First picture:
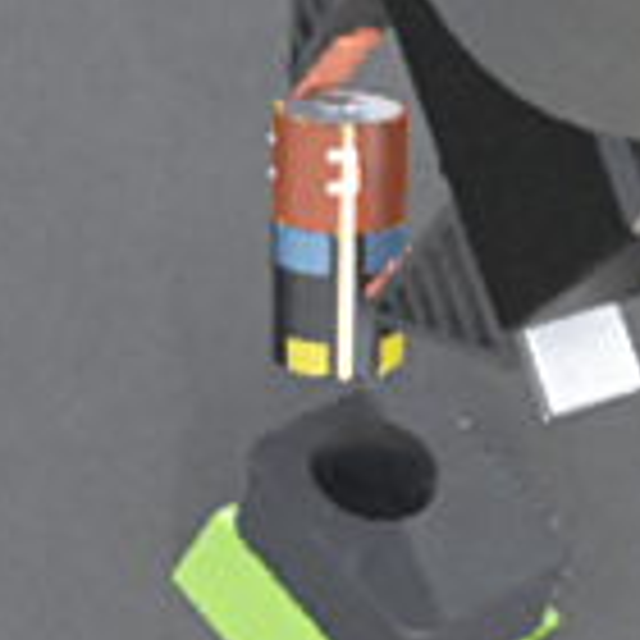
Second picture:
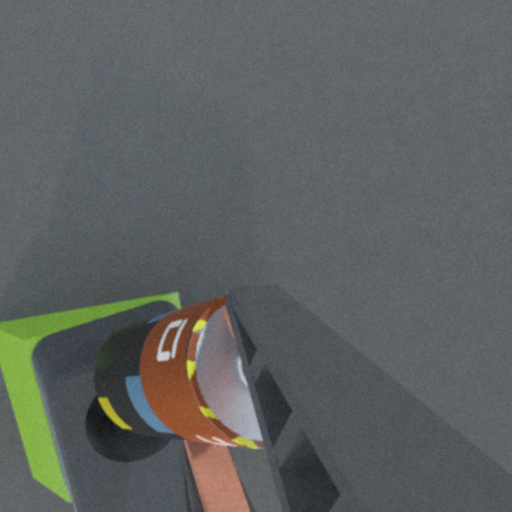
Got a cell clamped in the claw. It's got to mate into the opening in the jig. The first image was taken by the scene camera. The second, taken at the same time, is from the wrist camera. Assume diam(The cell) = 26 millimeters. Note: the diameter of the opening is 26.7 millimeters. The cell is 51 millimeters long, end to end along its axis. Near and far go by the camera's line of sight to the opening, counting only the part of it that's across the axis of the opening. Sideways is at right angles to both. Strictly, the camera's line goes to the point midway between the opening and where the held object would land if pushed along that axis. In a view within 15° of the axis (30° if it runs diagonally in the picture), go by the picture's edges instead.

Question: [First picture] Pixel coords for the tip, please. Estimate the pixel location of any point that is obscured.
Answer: (336, 357)
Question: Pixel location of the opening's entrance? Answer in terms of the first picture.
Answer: (374, 469)
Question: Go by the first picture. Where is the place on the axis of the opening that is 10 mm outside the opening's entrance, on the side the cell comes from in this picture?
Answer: (384, 437)
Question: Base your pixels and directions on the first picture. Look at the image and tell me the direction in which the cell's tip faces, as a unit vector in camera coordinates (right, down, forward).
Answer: [-0.03, 0.88, 0.46]
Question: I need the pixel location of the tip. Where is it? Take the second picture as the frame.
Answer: (145, 377)
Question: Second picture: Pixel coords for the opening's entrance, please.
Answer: (134, 418)
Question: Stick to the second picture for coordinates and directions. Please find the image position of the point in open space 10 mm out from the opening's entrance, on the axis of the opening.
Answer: (147, 441)
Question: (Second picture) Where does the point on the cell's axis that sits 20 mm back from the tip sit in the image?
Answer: (182, 374)
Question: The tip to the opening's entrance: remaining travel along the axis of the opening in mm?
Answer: 12.8 mm
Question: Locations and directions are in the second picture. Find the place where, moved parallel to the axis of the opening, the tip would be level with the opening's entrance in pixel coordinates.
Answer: (128, 352)
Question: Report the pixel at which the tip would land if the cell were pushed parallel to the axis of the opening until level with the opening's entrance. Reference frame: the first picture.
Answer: (324, 398)
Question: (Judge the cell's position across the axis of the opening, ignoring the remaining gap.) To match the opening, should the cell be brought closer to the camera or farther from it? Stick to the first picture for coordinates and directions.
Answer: Closer
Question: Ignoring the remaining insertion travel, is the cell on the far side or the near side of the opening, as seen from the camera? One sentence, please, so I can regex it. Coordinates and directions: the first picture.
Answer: It is on the far side.
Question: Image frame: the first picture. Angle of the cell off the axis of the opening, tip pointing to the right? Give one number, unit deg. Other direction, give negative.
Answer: 15.0
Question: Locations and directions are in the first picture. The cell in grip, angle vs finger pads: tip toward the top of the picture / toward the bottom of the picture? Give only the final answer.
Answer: Down
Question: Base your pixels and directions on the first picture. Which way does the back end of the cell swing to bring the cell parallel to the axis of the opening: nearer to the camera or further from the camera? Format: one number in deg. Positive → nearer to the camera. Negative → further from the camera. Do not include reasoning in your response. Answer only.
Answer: 28.0
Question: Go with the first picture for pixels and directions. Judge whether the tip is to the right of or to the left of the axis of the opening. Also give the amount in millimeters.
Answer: Left, 13.8 mm
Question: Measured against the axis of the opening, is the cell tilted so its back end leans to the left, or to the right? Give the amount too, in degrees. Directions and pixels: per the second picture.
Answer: Right, 18.7°
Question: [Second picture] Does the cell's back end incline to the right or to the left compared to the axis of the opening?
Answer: Right
